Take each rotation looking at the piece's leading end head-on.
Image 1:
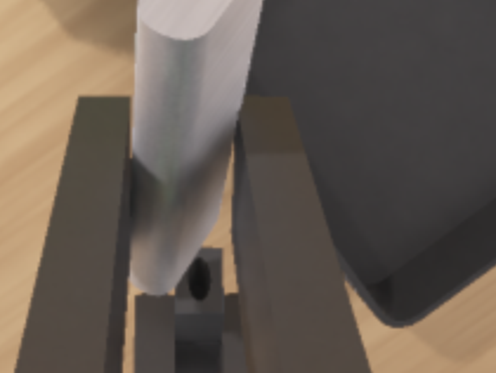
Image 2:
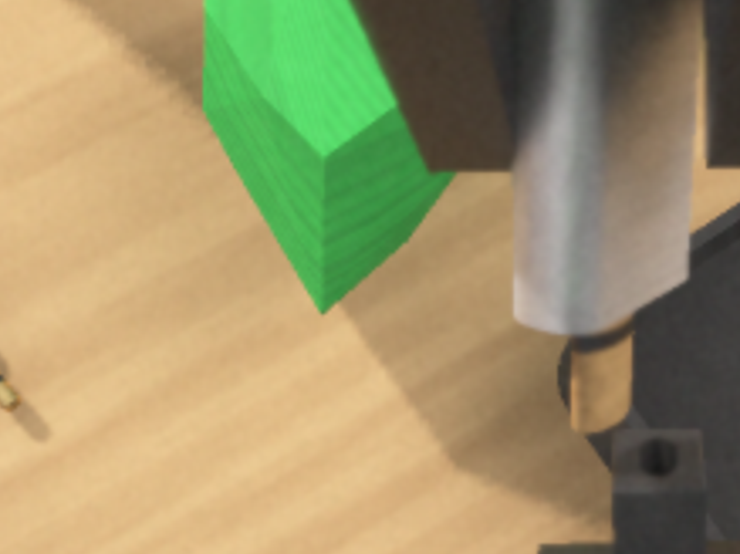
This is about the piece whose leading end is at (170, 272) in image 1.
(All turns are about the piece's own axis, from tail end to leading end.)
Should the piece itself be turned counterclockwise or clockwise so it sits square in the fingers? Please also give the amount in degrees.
30° clockwise
